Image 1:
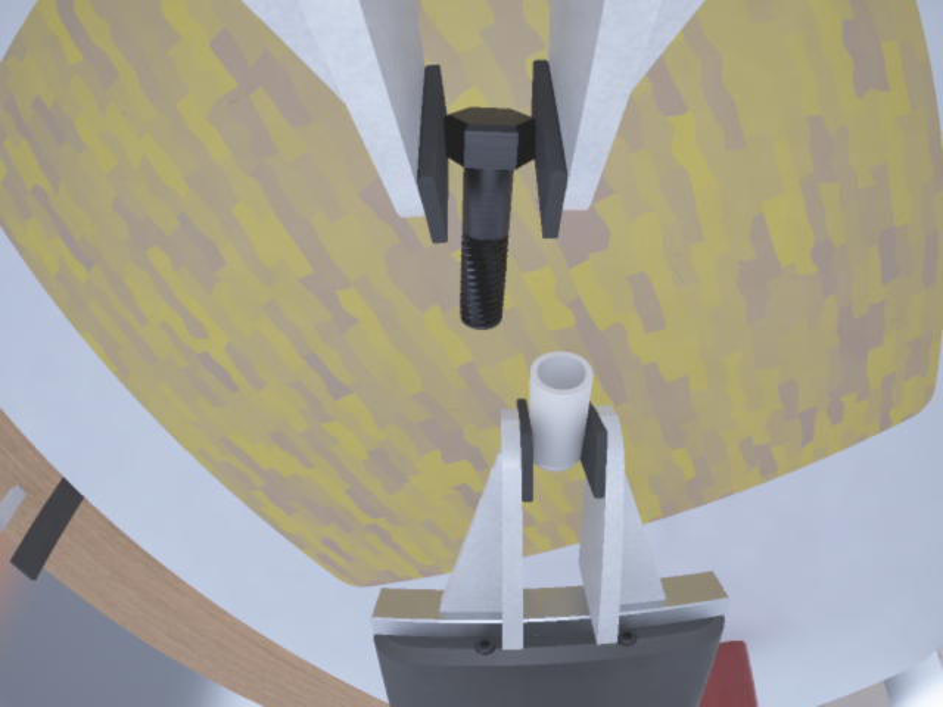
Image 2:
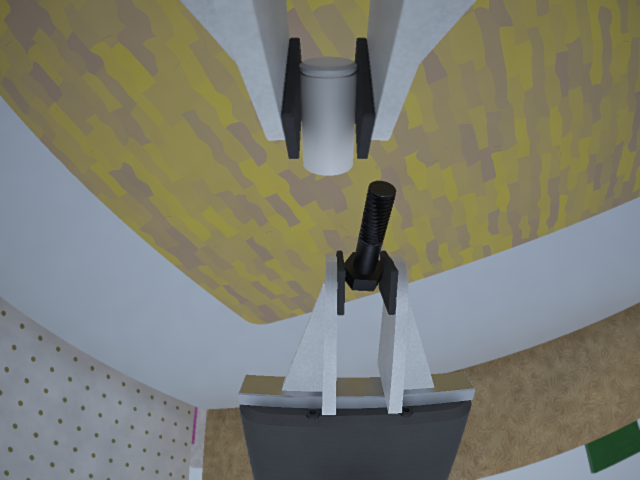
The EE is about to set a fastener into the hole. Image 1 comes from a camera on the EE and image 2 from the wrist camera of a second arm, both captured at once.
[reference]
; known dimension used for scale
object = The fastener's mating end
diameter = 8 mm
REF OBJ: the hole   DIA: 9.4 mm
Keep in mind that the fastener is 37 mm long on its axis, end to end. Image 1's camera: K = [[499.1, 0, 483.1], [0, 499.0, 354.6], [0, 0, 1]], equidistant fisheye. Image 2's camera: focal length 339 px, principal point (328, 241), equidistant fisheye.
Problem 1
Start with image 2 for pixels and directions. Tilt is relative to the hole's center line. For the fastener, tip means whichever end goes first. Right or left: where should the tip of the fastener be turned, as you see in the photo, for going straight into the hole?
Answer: left
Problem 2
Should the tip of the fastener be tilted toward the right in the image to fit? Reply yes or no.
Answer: no
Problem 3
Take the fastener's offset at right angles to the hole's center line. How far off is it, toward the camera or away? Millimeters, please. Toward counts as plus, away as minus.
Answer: -6.0 mm
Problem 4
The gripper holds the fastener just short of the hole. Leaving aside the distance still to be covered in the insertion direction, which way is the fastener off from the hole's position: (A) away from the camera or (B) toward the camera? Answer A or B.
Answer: A
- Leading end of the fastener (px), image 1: (481, 317)
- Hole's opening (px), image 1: (561, 372)
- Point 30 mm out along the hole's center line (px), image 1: (570, 229)
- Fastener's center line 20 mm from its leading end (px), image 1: (486, 218)
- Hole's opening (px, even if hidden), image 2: (328, 162)
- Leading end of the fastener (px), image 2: (382, 187)
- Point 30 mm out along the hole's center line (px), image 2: (328, 252)
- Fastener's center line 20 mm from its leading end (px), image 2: (370, 241)
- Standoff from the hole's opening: 10.1 mm
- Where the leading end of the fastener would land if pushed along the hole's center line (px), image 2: (386, 155)
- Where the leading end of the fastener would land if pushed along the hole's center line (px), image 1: (483, 358)
